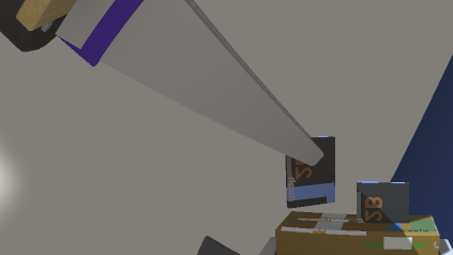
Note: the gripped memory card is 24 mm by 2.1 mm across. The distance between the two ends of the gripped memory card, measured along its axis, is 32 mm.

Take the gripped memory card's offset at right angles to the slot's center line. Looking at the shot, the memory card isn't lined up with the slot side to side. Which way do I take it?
Right
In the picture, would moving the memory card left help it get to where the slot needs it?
No
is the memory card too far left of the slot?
yes
